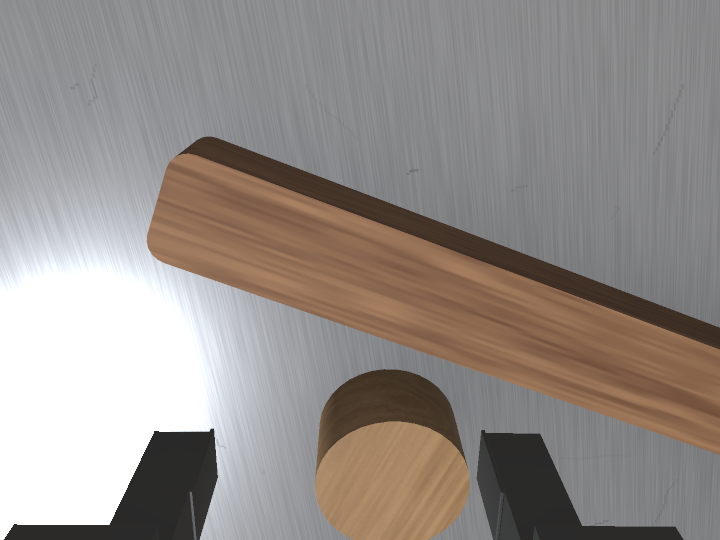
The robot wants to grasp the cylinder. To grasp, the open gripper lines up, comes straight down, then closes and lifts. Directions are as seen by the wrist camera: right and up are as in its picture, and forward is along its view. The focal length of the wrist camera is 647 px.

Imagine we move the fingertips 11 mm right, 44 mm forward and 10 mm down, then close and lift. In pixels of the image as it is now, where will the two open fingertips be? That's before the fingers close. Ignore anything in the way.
(298, 444) and (490, 445)

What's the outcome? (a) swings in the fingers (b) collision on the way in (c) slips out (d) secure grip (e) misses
d

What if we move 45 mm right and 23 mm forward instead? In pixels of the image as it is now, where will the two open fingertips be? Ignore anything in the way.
(437, 424) and (657, 425)

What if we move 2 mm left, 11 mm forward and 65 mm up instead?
(219, 123) and (460, 126)
